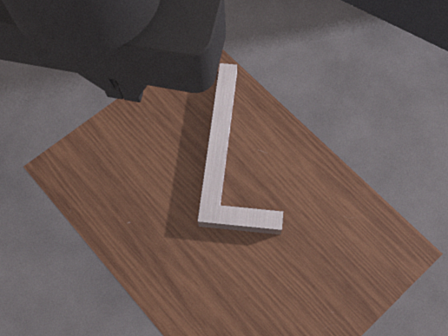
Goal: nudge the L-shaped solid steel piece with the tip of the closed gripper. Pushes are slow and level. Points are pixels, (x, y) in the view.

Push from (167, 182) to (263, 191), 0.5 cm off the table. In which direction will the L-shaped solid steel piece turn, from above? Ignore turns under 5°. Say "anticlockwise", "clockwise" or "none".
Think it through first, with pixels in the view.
In the view, it goes mostly right.
The center of mass is at (226, 160).
The push's line passes below the center of mass.
Pushing right, below the center of mass, turns it counterclockwise.
Answer: anticlockwise
